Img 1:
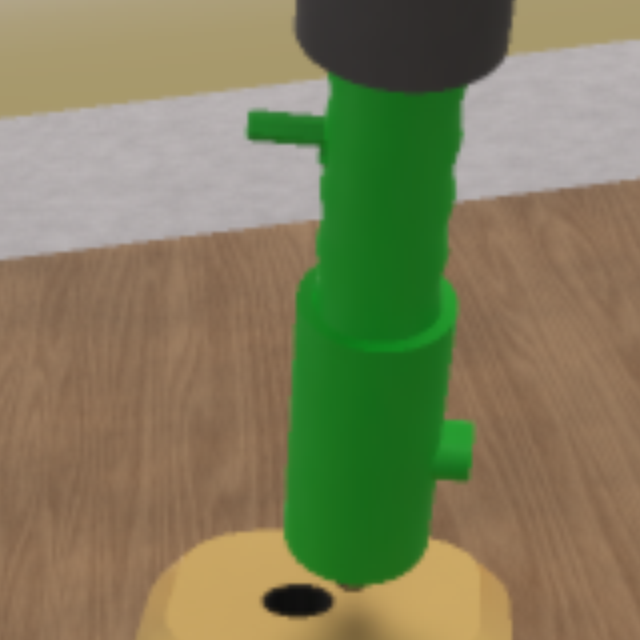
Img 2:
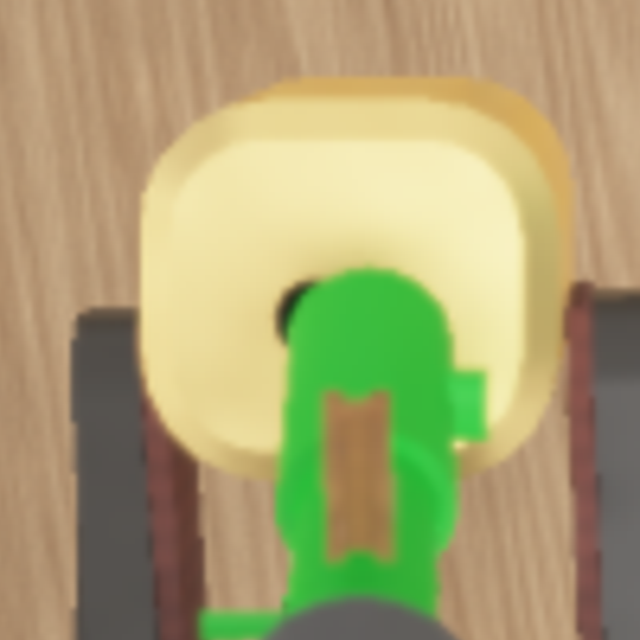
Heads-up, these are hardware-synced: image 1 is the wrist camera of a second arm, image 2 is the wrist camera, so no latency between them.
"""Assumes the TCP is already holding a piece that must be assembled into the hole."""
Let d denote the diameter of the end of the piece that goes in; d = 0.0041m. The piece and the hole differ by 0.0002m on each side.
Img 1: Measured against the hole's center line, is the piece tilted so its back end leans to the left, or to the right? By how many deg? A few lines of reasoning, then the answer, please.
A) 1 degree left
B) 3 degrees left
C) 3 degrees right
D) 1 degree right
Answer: Tip at (351, 580)
30 mm back along its center line: (384, 224)
If it were straight, that would be at (355, 149)
The difference has a component of 25.9 px to the right
At about 16.69 px/mm, that's 25.9 / 16.69 = 1.6 mm
Its back end leans asin(1.6 / 30) = 3° that way, so its tip points to the left
So: C

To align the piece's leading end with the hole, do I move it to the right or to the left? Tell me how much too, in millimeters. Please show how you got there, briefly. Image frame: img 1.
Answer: Tip at (351, 580), hole at (298, 600)
Gap along the axis ≈ 1.2 mm
Pushed straight in, it lands at (351, 595)
Its miss has a component of 53.4 px to the right
Scale that way ≈ 14.61 px/mm
Offset = 53.4 / 14.61 = 3.7 mm
So: Left, 3.7 mm

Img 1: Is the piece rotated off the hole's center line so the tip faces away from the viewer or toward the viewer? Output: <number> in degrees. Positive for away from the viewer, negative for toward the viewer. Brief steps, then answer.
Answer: If it were straight, the piece would be seen about 63° from end-on
It's seen about 44° from end-on
Its back end leans 63 - 44 = 19° toward the viewer, so its tip points away from the viewer
So: 19

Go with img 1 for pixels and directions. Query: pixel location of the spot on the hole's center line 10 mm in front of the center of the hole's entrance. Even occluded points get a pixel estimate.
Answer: (297, 466)

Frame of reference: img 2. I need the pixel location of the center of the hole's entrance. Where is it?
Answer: (314, 319)

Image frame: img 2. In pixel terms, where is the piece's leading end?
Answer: (371, 306)

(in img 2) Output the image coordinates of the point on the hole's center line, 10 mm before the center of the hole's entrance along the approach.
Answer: (295, 342)

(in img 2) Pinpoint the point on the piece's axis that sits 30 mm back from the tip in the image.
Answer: (364, 563)

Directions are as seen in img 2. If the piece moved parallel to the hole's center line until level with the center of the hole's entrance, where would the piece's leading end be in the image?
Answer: (373, 304)

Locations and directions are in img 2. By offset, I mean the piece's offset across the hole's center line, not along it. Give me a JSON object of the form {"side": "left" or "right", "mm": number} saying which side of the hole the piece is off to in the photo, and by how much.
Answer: {"side": "right", "mm": 3.6}

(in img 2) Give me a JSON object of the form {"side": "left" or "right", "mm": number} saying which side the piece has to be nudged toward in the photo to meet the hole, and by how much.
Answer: {"side": "left", "mm": 3.6}
